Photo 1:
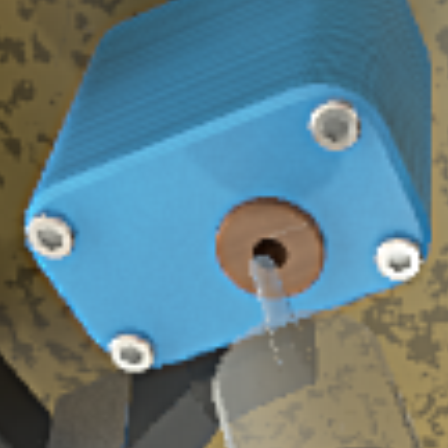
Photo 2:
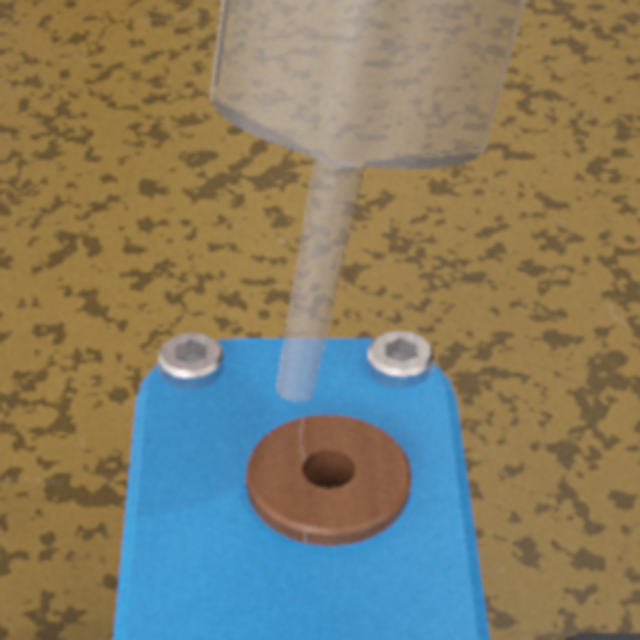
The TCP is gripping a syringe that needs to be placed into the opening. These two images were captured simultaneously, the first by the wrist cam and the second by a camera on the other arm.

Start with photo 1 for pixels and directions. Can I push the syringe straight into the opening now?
Not yet. Swing the syringe's rear end 17° left, pivoting on its leading end. Shift the syringe 1 mm right and 3 mm away from the camera. Then guide it straight in.
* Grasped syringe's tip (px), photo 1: [262, 265]
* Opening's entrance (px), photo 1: [270, 254]
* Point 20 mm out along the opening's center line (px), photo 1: [255, 342]
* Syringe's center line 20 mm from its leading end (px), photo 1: [295, 363]
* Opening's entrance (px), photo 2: [328, 469]
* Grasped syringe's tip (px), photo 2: [294, 392]
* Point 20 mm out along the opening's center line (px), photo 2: [338, 290]
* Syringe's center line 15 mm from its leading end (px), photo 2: [327, 224]
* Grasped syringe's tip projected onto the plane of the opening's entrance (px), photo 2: [292, 458]
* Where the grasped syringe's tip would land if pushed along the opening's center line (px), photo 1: [268, 231]
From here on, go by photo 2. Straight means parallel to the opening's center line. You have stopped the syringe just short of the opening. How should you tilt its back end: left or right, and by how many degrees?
Left, 9°
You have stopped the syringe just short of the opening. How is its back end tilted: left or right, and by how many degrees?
Right, 9°
